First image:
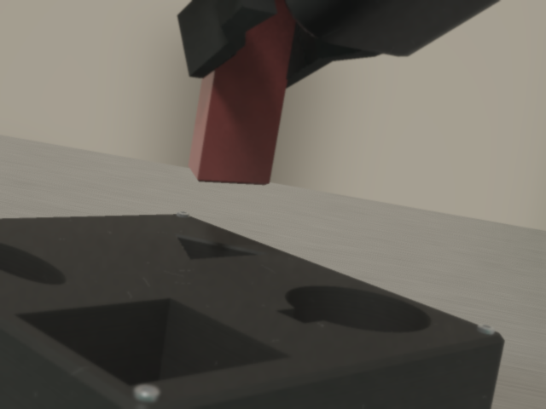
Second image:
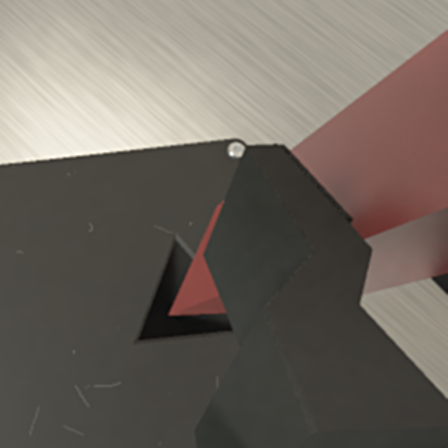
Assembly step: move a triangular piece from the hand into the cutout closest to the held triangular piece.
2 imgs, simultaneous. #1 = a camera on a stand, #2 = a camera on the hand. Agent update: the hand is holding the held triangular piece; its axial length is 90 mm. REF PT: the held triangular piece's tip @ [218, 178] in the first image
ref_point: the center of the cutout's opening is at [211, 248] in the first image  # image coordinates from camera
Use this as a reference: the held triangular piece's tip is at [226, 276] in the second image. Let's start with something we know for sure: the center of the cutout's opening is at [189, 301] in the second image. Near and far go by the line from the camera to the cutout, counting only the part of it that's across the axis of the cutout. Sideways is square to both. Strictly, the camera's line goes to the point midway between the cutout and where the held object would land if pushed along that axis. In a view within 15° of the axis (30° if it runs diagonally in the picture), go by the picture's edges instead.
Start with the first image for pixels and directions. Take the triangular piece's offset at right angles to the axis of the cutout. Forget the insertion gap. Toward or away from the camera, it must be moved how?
Toward the camera

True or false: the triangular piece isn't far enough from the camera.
False

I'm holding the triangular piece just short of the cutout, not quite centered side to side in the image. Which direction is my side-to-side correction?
Rightward.

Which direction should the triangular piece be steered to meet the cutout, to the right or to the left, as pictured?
It should be steered to the right.

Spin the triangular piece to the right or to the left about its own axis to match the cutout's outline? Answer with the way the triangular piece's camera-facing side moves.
right

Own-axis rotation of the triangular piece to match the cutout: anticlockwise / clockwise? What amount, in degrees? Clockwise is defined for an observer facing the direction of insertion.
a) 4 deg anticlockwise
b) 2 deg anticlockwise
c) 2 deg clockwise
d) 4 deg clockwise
a
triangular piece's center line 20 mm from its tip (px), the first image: [227, 122]
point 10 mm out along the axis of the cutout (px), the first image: [215, 221]
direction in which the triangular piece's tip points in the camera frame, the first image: [-0.17, 0.97, 0.15]
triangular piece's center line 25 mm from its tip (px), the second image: [285, 250]
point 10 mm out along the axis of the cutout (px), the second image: [203, 295]
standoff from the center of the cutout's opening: 25.0 mm
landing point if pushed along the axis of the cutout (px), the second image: [188, 294]
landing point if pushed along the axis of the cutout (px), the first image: [208, 246]
